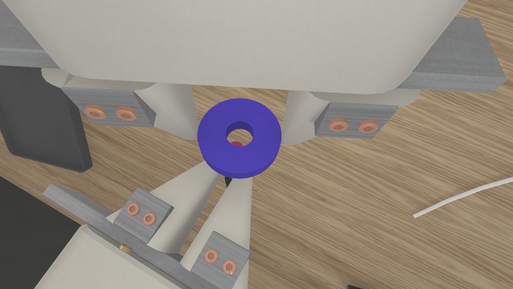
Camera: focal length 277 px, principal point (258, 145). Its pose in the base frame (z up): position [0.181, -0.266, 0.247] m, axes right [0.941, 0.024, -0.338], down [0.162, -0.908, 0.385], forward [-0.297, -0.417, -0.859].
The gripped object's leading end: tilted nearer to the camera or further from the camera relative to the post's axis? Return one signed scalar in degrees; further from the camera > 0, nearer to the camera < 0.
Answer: 2

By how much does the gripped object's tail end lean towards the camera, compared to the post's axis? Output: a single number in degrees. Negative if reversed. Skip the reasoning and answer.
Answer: 2

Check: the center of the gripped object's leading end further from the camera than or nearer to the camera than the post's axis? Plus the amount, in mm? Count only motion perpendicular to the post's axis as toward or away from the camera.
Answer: further, 0.6 mm

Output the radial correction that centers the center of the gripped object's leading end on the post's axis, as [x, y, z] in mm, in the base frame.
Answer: [-1.7, -0.5, 1.3]

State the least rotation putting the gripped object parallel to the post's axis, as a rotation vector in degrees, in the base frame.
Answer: [-2, 0, 1]

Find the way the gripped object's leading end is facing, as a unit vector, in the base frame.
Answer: [-0.26, -0.76, -0.60]

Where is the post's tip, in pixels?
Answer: (235, 147)

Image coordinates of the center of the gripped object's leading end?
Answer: (239, 140)

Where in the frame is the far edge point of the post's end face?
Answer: (235, 141)

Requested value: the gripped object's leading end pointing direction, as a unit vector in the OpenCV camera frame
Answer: [-0.06, 0.42, 0.91]

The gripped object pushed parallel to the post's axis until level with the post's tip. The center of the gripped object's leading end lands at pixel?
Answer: (240, 146)

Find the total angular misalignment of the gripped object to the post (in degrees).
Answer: 2°
